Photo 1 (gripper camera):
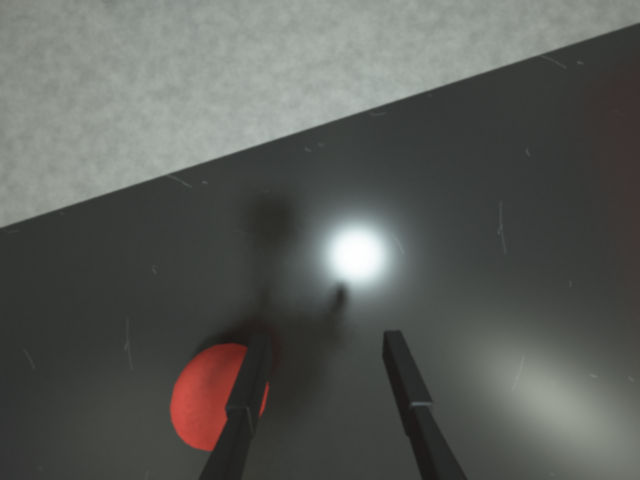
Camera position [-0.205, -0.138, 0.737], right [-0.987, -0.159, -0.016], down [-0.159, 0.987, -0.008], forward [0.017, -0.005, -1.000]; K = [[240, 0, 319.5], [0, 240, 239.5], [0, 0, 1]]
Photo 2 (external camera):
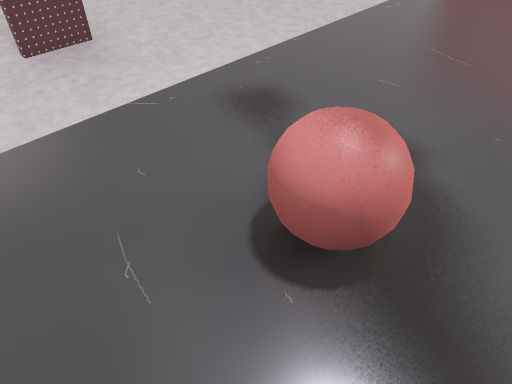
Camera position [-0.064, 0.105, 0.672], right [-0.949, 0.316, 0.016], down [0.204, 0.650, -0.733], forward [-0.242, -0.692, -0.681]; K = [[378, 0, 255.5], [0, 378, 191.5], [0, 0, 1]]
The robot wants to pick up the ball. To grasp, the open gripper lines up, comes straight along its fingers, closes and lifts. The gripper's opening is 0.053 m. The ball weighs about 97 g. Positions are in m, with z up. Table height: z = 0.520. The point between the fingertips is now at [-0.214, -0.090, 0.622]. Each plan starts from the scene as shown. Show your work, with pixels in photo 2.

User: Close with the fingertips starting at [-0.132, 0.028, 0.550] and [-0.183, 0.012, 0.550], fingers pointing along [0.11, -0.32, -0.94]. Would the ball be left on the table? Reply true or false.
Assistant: Open fingertips: [351, 256] and [429, 201]
Their height above the table: 0.030 m
Way in: clear.
The fingers overlap it by 0.012 m from their tips.
They only catch its edge, so the first finger pushes it aside.
Answer: true

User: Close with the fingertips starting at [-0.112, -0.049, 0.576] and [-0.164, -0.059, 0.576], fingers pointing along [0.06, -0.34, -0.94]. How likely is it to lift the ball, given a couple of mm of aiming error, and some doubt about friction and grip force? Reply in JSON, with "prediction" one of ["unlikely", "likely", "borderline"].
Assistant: Open fingertips: [246, 111] and [333, 87]
Their height above the table: 0.056 m
Way in: clear.
Between the pads: nothing. They close 0.007 m to the side of it.
Answer: {"prediction": "unlikely"}
